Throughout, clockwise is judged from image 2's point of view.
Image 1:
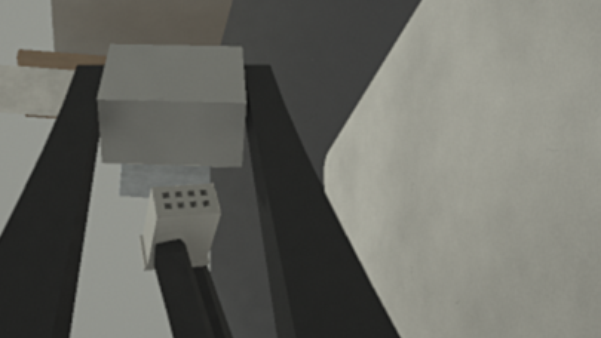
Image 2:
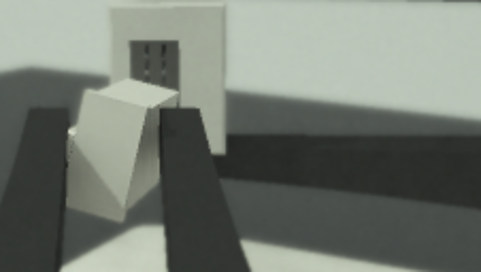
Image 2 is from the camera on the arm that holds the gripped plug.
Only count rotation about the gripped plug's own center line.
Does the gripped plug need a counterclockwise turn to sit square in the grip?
Yes
